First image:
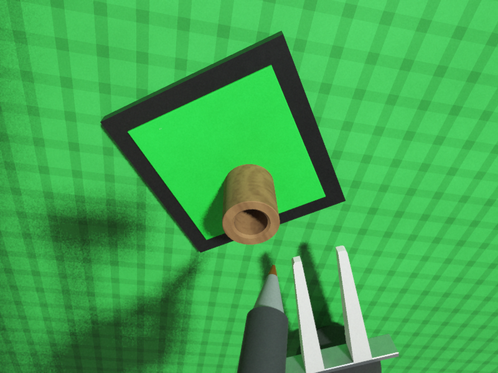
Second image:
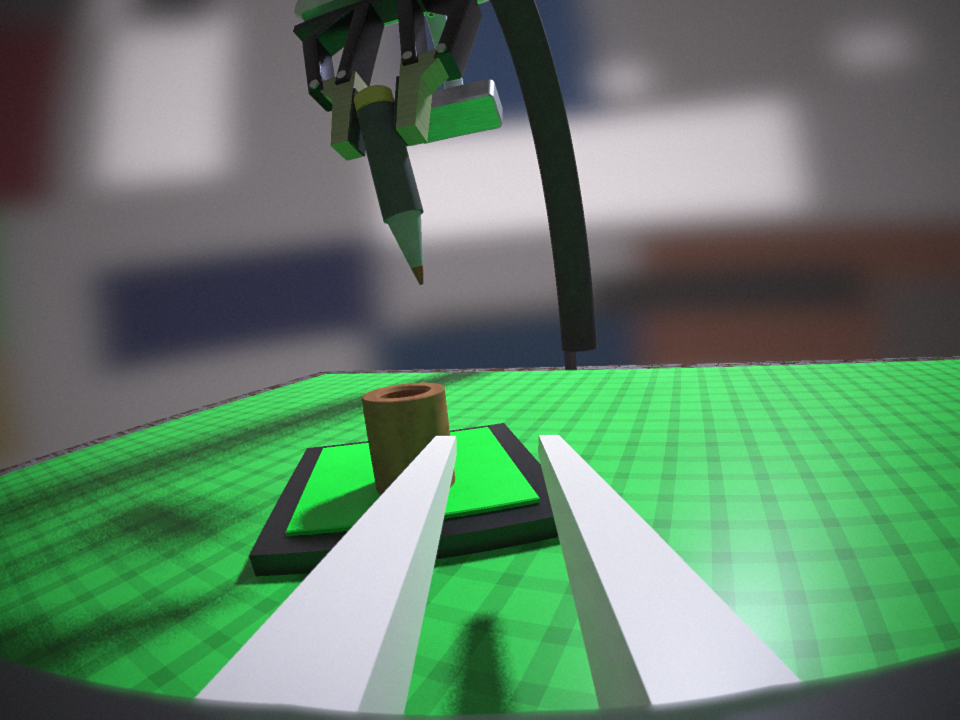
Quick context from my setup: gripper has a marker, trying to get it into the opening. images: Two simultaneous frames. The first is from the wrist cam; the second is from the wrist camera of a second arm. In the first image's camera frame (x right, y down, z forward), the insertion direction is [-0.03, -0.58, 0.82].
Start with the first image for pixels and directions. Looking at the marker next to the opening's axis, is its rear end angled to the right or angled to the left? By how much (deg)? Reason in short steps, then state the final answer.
Leading end at (273, 266)
30 mm back along its center line: (267, 321)
If it were straight, that would be at (280, 322)
The difference has a component of 12.9 px to the left
At about 2.46 px/mm, that's 12.9 / 2.46 = 5.2 mm
Its rear end leans asin(5.2 / 30) = 10° that way, so its leading end points to the right
So: left, 10°
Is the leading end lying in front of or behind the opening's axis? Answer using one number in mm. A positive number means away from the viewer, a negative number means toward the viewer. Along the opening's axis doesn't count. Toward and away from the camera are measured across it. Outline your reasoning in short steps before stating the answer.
The first image: leading end at (273, 266), opening at (251, 224)
The second image: leading end at (421, 284), opening at (402, 391)
Let g be the gap along the axis, d the offset away from the first image's camera, and s the offset to the right in the first image
s ≈ 10.0 mm
In the first image it looks 20.3 mm out along the axis: 0.66 g + 0.75 d - 0.03 s = 20.3
In the second image it looks 41.9 mm out along the axis: 0.98 g - 0.18 d - 0.07 s = 41.9
Solving: g = 41.8 mm, d = -9.3 mm
So: -9.3
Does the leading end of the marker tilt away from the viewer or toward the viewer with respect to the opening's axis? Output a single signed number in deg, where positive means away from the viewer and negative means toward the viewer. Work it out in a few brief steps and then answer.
If it were straight, the marker would be seen about 48° from end-on
It's seen about 48° from end-on
Its rear end leans 48 - 48 = 0°
So: 0
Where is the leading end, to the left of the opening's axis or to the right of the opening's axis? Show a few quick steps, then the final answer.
Leading end at (273, 266), opening at (251, 224)
Gap along the axis ≈ 41.7 mm
Pushed straight in, it lands at (267, 210)
Its miss has a component of 17.2 px to the right
Scale that way ≈ 1.73 px/mm
Offset = 17.2 / 1.73 = 9.9 mm
So: right
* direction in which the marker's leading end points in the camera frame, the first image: [0.14, -0.57, 0.81]
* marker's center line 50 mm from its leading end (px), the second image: (391, 171)
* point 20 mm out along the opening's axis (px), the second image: (396, 342)
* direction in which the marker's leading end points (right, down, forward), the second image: [0.26, 0.96, 0.09]
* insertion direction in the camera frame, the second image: [0.10, 0.98, 0.15]
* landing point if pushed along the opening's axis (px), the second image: (432, 385)
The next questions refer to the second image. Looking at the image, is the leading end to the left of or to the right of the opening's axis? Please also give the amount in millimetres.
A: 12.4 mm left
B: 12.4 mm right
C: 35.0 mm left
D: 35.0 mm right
B
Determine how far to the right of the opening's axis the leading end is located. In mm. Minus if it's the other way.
12.4
